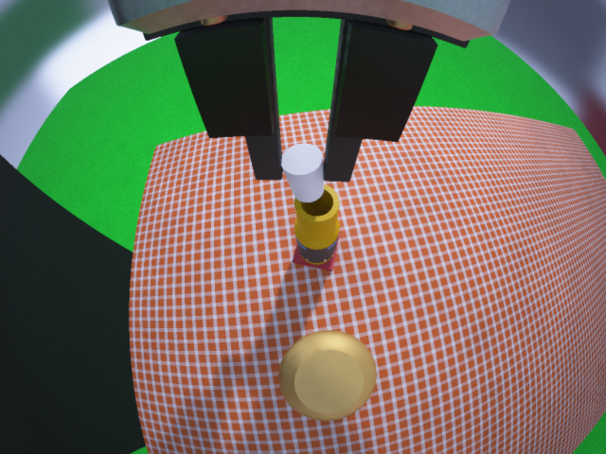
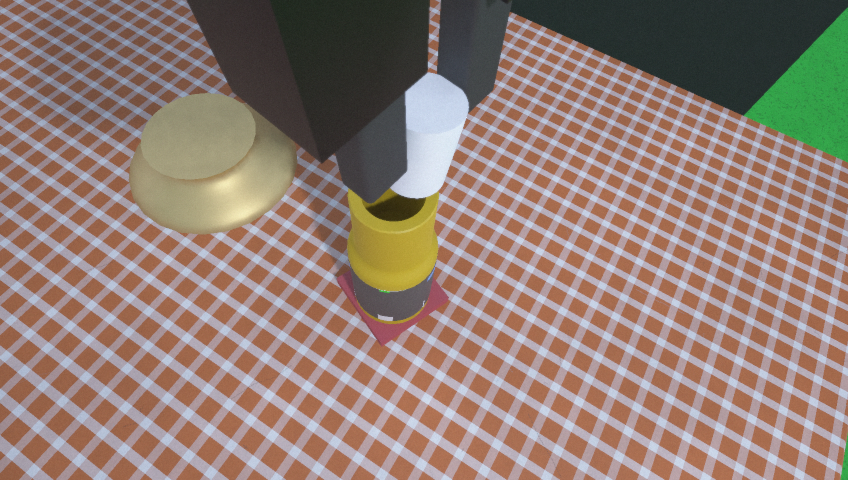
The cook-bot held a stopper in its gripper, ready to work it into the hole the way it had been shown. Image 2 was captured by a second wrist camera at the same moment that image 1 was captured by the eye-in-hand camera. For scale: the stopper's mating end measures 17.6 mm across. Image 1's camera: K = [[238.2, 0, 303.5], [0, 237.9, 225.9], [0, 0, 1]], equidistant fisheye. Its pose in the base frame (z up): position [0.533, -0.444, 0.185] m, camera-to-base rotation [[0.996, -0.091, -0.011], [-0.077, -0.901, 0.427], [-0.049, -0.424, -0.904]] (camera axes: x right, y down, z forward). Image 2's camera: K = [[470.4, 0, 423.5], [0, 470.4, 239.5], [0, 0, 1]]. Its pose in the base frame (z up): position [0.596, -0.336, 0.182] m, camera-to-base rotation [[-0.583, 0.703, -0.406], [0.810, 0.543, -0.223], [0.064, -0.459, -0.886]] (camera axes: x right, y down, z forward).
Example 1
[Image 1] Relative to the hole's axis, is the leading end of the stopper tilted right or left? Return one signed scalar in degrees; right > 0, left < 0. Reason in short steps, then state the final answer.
Leading end at (308, 189)
20 mm back along its center line: (302, 164)
If it were straight, that would be at (306, 164)
The difference has a component of 3.9 px left
At about 2.23 px/mm, that's 3.9 / 2.23 = 1.7 mm
Its rear end leans asin(1.7 / 20) = 5° that way, so its leading end points right
Answer: 5
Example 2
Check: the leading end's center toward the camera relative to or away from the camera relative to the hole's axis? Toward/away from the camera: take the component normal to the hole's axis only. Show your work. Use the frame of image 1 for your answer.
Image 1: leading end at (308, 189), hole at (316, 201)
Image 2: leading end at (413, 172), hole at (393, 192)
Let g be the gap along the axis, d the offset away from image 1's camera, and s the offset to the right in image 1
s ≈ -4.4 mm
In image 1 it looks 6.5 mm out along the axis: 0.52 g + 0.86 d + 0.03 s = 6.5
In image 2 it looks 5.3 mm out along the axis: 0.55 g - 0.55 d - 0.63 s = 5.3
Solving: g = 7.7 mm, d = 3.1 mm
Answer: Away
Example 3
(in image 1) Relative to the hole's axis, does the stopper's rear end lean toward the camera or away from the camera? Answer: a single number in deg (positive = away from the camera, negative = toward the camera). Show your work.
If it were straight, the stopper would be seen about 34° from end-on
It's seen about 35° from end-on
Its rear end leans 35 - 34 = 1° away from the camera, so its leading end points toward the camera
Answer: 1
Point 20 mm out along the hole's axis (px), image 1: (316, 179)
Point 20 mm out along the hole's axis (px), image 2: (394, 145)
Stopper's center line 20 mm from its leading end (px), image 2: (423, 115)
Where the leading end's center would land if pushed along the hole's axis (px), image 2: (412, 189)
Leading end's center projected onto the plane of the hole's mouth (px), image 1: (308, 197)
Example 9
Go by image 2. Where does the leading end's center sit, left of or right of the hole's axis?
Right
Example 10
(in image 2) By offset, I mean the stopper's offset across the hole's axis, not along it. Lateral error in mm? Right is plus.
5.1 mm
